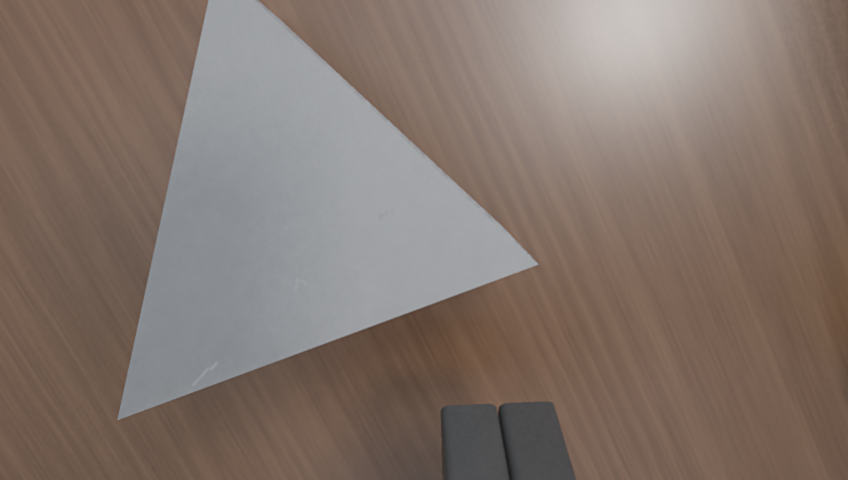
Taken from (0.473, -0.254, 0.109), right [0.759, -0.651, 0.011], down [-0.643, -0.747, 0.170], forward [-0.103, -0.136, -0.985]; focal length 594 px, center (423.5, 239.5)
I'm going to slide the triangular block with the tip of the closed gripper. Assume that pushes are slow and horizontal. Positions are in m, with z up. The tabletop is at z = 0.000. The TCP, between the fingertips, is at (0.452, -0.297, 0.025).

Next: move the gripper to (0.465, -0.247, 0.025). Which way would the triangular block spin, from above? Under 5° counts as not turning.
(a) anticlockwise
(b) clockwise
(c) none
a

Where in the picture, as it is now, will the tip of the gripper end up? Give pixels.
(344, 140)

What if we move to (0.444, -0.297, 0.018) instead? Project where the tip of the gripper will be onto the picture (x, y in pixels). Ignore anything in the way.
(456, 458)
